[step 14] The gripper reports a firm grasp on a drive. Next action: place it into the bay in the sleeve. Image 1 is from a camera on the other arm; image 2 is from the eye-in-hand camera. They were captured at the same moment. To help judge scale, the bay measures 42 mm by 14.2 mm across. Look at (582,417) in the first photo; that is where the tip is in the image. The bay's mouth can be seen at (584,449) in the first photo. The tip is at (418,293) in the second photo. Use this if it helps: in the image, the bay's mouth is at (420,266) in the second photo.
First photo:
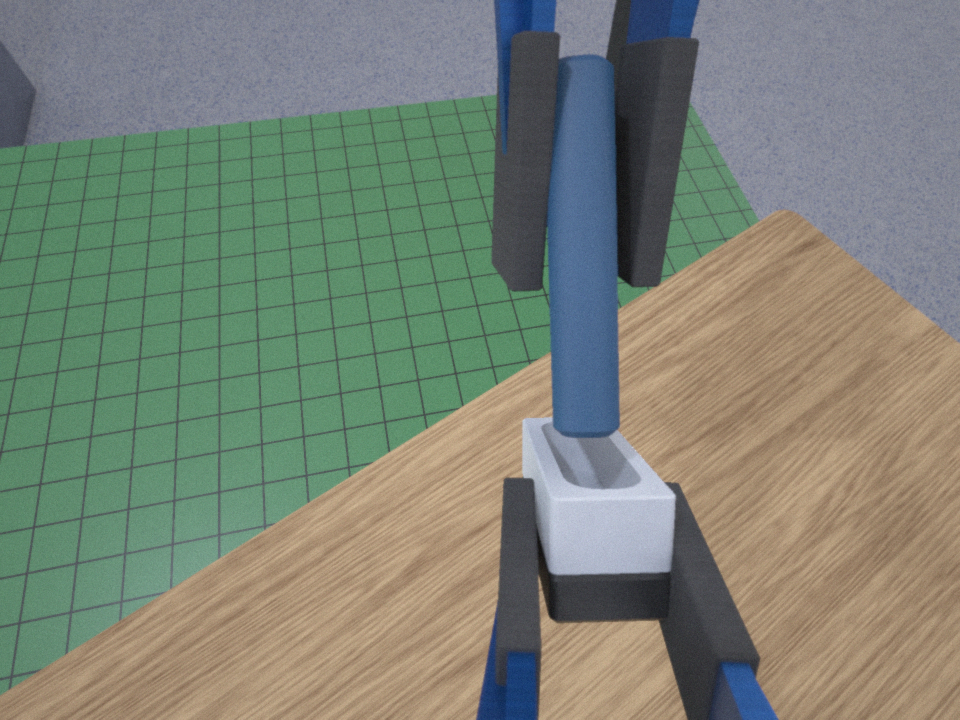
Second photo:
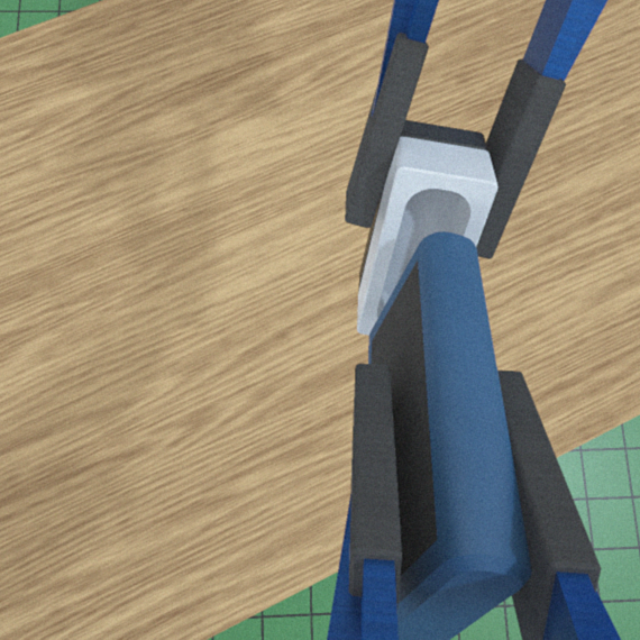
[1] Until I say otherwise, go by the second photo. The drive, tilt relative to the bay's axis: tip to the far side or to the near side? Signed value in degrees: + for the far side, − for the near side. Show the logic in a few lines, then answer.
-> If it were straight, the drive would be seen about 41° from end-on
It's seen about 46° from end-on
Its tail end leans 46 - 41 = 5° to the far side, so its tip points to the near side
Answer: -5
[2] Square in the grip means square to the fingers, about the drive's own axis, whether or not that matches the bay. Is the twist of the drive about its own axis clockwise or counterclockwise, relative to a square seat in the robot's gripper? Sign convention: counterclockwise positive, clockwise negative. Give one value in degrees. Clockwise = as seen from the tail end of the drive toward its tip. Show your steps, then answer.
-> Across its tip, its midline runs from (398,288) to (438,298)
Square in the fingers, that would run from (397,292) to (439,294)
So it's rolled about 17° clockwise
Answer: -17
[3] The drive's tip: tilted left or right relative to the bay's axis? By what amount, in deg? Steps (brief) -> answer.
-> Tip at (418,293)
50 mm back along its center line: (433,510)
If it were straight, that would be at (431,496)
The difference has a component of 0.1 px right
At about 6.16 px/mm, that's 0.1 / 6.16 = 0.0 mm
Its tail end leans asin(0.0 / 50) = 0° that way
Answer: 0°
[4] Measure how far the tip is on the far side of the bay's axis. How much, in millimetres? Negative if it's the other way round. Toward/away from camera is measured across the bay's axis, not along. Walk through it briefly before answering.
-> The second photo: tip at (418,293), bay at (420,266)
The first photo: tip at (582,417), bay at (584,449)
Let g be the gap along the axis, d the offset away from the second photo's camera, and s the offset to the right in the second photo
s ≈ -0.9 mm
In the second photo it looks 6.0 mm out along the axis: 0.63 g + 0.78 d = 6.0
In the first photo it looks 6.6 mm out along the axis: 0.95 g + 0.28 d - 0.16 s = 6.6
Solving: g = 5.9 mm, d = 2.9 mm
Answer: 2.9
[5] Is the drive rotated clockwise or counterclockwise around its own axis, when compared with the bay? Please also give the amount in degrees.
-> clockwise, 9°
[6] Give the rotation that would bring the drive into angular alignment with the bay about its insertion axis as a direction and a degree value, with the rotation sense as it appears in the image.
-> anticlockwise 9 deg
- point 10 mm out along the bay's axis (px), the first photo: (585,402)
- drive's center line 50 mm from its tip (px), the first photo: (576,177)
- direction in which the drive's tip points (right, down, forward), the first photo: [0.04, 0.99, 0.09]
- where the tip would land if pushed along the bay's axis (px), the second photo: (417,276)
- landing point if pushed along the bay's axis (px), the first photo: (581,444)
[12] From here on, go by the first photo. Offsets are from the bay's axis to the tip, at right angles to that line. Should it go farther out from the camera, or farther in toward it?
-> Farther in toward the camera, 3.0 mm.
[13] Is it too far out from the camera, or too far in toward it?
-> Too far out from the camera, 3.0 mm.
